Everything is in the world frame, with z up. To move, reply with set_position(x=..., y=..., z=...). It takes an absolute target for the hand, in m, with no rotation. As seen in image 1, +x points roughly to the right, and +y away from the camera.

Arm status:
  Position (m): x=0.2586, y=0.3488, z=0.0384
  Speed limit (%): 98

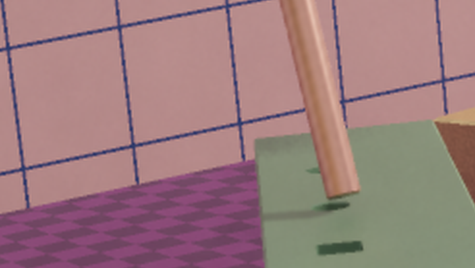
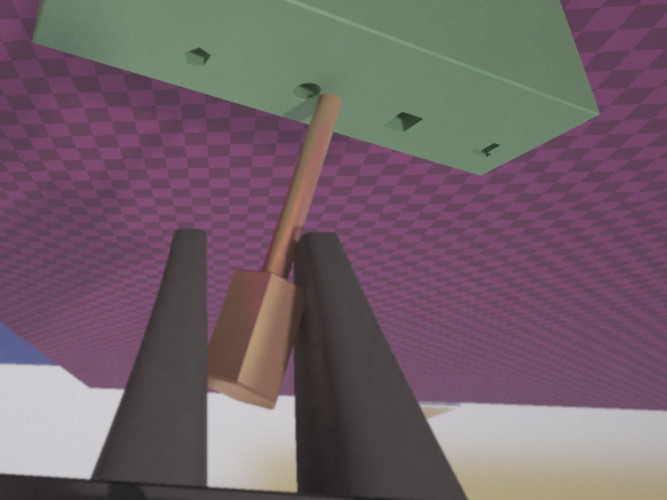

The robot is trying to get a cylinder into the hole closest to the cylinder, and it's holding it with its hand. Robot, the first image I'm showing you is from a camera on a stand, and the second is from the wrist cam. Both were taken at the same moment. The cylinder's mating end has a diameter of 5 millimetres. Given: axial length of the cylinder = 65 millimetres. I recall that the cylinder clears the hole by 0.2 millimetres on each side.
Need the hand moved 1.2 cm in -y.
set_position(x=0.2586, y=0.3368, z=0.0384)
